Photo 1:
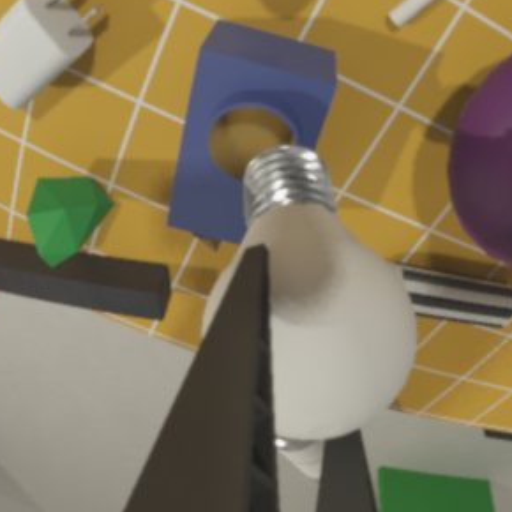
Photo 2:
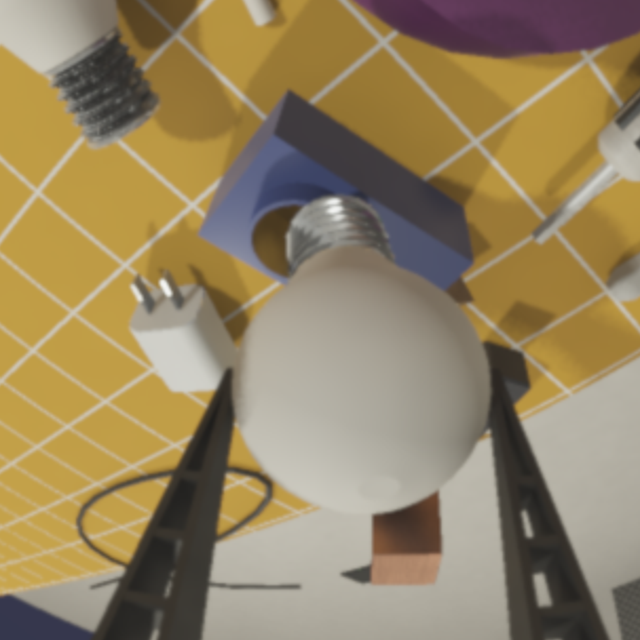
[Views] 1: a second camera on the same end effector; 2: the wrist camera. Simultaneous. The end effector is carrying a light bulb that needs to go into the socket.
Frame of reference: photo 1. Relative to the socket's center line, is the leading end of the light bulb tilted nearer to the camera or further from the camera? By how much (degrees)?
Nearer, 4°
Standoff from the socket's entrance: 5.1 mm
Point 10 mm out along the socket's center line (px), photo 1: [247, 164]

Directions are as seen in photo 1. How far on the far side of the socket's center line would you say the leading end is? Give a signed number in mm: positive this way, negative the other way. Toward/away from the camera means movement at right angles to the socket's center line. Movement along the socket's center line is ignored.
+5.6
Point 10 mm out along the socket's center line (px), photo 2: [294, 267]
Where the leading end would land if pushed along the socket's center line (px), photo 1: [287, 168]

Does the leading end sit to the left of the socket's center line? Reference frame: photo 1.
No

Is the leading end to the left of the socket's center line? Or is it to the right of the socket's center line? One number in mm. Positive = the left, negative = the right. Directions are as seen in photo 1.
-11.6
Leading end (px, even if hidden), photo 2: [336, 236]

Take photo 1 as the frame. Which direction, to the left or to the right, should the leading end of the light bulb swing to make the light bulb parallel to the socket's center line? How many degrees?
Right, 10°

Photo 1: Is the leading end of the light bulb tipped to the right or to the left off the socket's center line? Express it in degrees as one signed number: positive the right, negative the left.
-10
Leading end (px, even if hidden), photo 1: [285, 177]
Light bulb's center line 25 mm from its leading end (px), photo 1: [294, 237]
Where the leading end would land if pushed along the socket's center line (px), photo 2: [337, 224]
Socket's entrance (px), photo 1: [252, 146]
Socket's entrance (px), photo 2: [299, 244]
